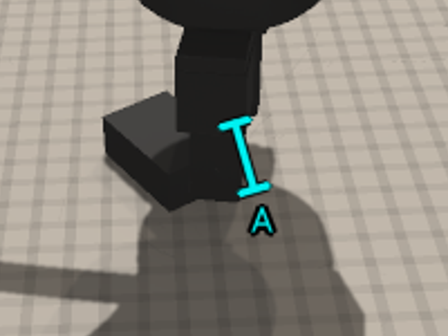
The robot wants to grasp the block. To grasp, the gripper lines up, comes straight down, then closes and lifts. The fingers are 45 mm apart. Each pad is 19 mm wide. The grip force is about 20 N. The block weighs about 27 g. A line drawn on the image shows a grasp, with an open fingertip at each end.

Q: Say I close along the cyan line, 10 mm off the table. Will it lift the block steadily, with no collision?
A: No
